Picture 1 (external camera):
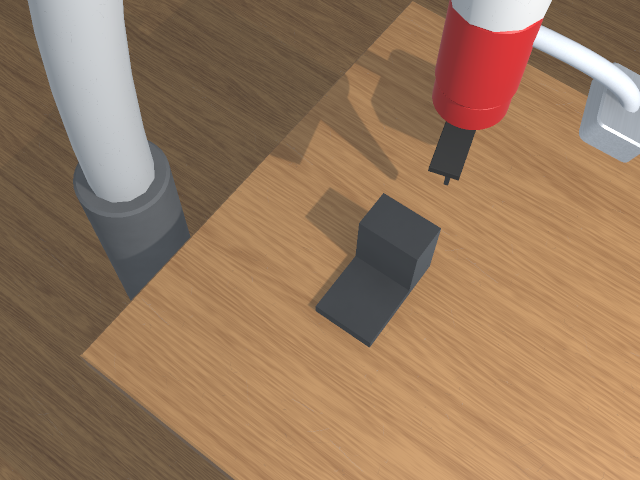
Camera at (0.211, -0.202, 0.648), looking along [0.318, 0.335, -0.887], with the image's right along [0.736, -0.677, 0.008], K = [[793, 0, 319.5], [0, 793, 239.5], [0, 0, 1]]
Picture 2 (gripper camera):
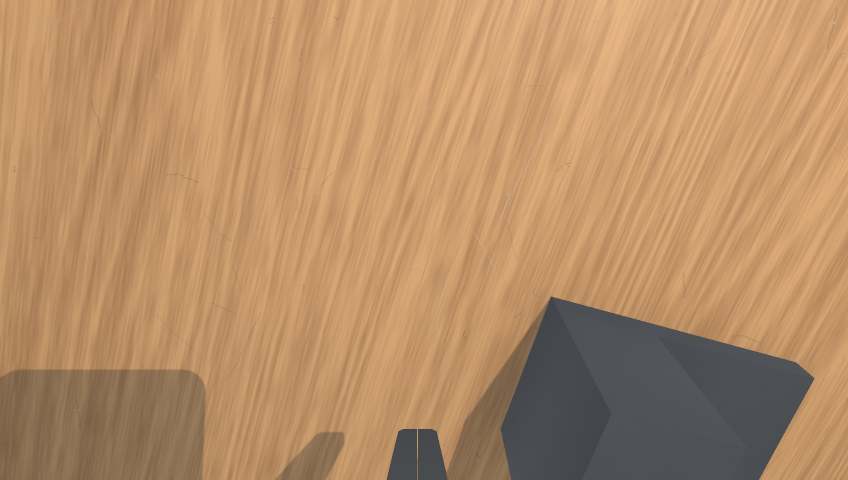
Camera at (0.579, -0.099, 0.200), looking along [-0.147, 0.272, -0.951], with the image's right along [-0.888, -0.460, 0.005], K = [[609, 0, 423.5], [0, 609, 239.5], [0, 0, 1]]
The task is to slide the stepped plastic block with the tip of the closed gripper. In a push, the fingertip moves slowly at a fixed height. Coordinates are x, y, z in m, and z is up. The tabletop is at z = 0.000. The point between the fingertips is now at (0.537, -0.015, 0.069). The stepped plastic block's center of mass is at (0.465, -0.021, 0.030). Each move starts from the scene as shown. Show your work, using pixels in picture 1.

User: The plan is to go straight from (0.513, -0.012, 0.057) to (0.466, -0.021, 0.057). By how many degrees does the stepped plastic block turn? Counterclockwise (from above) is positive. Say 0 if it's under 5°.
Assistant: Center of mass: (388, 257)
Path: (422, 202) to (392, 242)
The line of the push goes through the center of mass.
That leaves almost no lever to turn it.
Answer: 0

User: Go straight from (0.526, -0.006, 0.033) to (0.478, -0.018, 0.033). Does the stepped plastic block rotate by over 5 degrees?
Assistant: Center of mass: (388, 257)
Path: (426, 203) to (397, 244)
The line of the push goes through the center of mass.
That leaves almost no lever to turn it.
Answer: No.

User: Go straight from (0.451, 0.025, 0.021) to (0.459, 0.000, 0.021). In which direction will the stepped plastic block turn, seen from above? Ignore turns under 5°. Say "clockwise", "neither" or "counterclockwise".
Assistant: Center of mass: (388, 257)
Path: (339, 237) to (366, 250)
Looking along the push, its line passes 0.001 m left of the center of mass.
That leaves almost no lever to turn it.
Answer: neither
